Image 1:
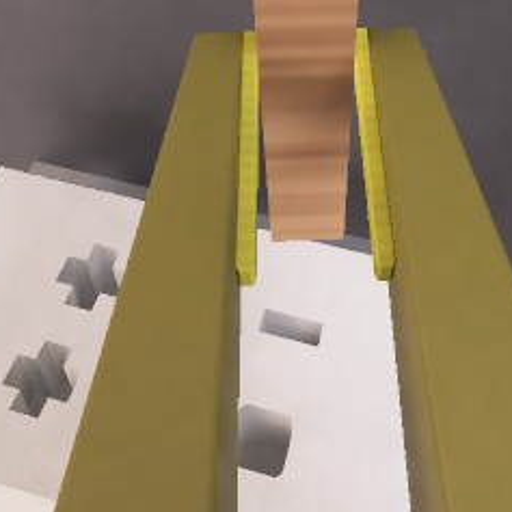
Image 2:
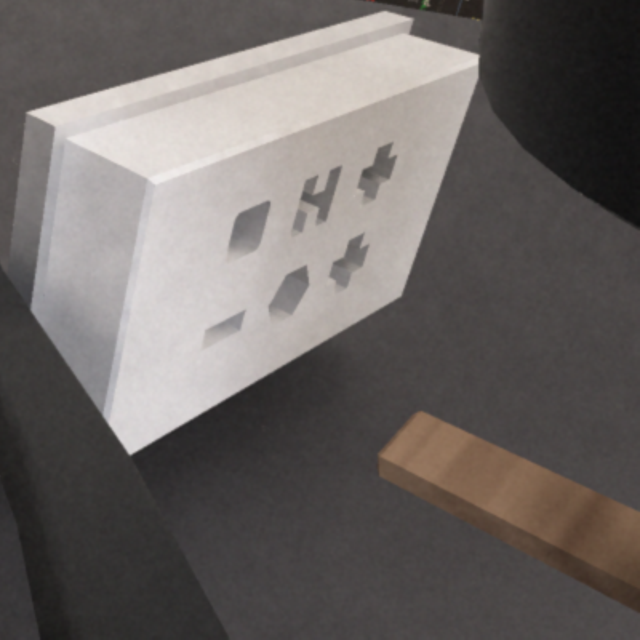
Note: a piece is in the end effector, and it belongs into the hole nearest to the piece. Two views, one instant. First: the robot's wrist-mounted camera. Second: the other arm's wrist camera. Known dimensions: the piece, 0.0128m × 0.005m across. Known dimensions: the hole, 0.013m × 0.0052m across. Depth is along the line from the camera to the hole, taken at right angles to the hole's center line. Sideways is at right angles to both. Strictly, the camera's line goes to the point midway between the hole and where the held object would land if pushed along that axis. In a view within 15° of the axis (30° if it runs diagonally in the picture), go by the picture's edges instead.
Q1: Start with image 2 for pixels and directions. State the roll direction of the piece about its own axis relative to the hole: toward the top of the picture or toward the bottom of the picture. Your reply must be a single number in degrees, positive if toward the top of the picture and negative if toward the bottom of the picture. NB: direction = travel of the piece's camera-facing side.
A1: -16
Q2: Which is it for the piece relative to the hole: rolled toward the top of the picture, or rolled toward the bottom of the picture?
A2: down
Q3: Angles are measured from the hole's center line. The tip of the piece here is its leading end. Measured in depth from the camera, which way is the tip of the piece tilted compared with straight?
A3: Away from the camera
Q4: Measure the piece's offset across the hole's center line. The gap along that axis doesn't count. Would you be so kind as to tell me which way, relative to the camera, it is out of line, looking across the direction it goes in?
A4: Toward the camera
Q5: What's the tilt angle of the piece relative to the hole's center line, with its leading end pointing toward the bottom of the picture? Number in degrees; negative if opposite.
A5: 5
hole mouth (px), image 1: (291, 327)
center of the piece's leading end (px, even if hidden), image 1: (307, 229)
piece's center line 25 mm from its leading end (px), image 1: (306, 151)
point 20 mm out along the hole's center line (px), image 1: (294, 277)
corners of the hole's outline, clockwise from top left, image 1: (265, 308), (323, 323), (318, 346), (258, 331)
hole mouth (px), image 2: (223, 330)
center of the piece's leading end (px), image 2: (395, 440)
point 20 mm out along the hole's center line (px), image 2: (314, 384)
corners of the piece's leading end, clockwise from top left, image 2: (412, 414), (411, 427), (376, 467), (377, 454)
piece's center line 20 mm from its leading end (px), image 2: (523, 504)
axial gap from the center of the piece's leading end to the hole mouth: 36.3 mm
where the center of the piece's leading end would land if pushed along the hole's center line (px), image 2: (217, 335)
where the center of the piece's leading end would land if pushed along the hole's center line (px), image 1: (299, 327)
